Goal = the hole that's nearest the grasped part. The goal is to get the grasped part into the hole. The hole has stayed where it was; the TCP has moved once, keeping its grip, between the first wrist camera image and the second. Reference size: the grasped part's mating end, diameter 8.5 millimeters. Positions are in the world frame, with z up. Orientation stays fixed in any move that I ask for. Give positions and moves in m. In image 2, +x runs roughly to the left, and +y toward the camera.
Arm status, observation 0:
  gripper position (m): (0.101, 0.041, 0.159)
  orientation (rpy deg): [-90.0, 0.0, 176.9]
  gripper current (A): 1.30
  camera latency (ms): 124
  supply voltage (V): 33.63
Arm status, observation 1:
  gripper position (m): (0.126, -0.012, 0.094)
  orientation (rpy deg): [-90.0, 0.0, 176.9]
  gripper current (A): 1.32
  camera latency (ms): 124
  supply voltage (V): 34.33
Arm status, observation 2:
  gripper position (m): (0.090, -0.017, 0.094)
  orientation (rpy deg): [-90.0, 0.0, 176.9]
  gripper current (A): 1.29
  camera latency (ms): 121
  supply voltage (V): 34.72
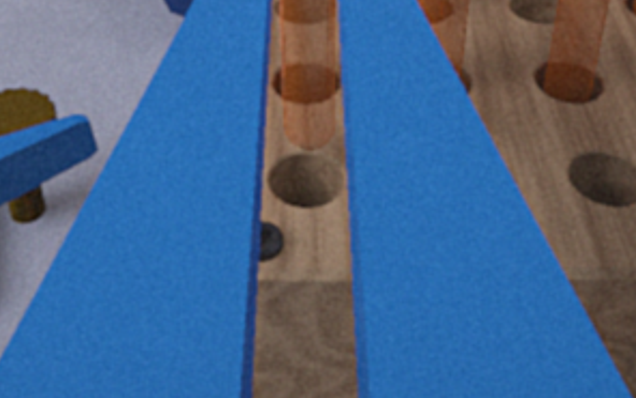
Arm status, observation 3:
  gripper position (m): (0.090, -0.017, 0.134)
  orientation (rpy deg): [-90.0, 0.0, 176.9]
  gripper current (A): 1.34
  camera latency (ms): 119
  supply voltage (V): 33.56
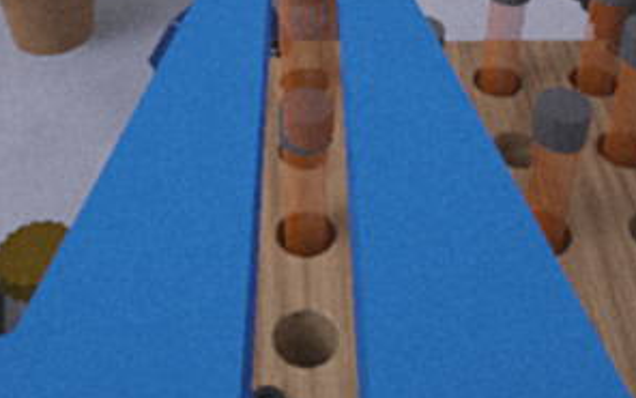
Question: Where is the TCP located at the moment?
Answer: (0.090, -0.017, 0.134)
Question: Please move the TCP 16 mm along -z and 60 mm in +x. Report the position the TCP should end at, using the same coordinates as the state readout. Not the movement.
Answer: (0.150, -0.017, 0.118)
